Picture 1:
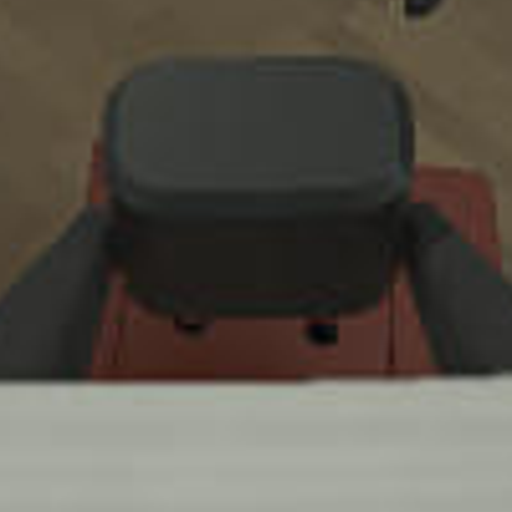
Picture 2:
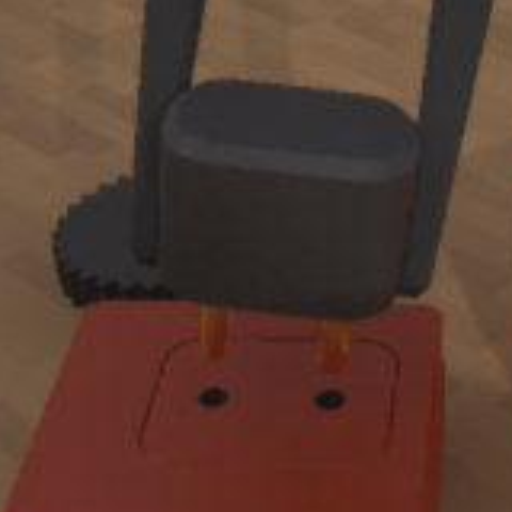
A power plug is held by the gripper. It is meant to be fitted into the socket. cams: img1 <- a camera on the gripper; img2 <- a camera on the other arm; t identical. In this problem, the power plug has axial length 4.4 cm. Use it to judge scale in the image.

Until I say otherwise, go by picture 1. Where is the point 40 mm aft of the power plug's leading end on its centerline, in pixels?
(257, 143)
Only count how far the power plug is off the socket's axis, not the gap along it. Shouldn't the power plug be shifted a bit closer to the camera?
No
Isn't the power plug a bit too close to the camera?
Yes
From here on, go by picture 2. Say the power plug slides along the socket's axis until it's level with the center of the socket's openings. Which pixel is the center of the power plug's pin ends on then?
(276, 392)
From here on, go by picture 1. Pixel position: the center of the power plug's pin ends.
(260, 313)
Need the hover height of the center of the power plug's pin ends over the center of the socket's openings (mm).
6.6 mm
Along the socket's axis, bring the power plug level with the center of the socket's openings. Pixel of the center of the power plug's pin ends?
(253, 334)
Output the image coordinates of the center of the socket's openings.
(257, 325)
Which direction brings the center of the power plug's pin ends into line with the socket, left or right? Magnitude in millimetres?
Right, 0.2 mm
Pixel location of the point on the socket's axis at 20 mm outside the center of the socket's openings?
(279, 255)
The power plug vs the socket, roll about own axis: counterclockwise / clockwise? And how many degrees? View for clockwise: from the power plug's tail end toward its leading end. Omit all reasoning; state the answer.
Counterclockwise, 2°
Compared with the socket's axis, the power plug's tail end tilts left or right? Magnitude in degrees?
Left, 9°
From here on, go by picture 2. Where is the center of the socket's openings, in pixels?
(271, 398)
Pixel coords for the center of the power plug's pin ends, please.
(272, 360)
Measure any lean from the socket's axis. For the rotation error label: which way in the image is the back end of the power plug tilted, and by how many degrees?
Right, 9°
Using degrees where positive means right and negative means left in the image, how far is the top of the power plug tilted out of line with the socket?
9°
